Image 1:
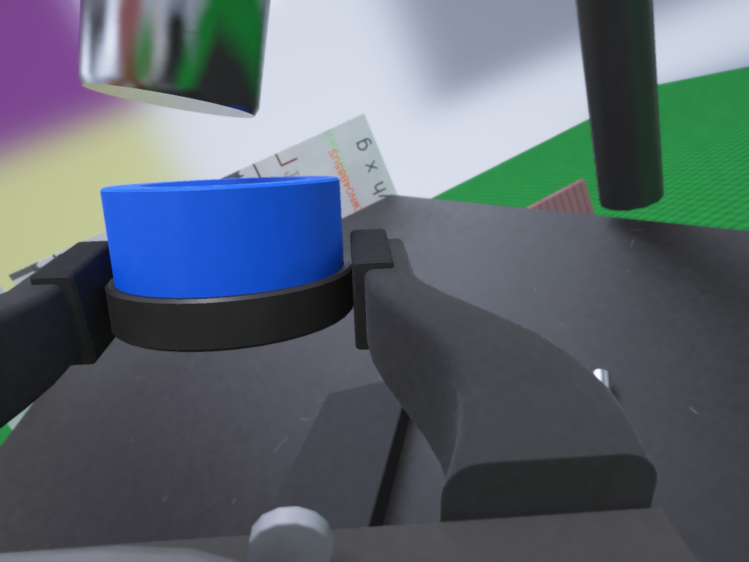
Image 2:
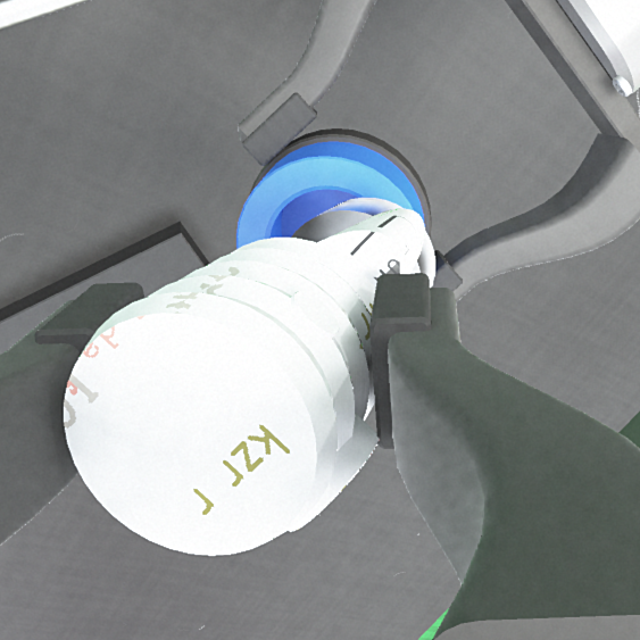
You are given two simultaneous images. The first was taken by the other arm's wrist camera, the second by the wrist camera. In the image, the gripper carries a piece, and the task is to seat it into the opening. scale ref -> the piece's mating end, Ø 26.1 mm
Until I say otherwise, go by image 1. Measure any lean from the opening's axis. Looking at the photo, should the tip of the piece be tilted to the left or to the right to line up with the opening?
To the right.
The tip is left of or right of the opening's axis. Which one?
left
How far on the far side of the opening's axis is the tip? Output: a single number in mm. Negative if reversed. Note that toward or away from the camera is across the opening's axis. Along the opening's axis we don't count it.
-7.2
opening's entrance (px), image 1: (226, 181)
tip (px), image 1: (173, 102)
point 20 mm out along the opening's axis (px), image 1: (214, 61)
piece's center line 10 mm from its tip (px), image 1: (178, 34)
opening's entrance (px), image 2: (330, 251)
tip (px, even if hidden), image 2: (371, 262)
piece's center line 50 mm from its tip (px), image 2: (291, 340)
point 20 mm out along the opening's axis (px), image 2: (317, 284)
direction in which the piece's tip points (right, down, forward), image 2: [0.14, -0.33, 0.93]
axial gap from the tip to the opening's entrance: 12.6 mm
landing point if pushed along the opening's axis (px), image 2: (375, 242)
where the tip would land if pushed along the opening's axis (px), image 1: (182, 185)
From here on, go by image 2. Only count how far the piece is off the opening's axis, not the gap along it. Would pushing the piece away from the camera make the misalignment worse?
No
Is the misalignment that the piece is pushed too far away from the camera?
No
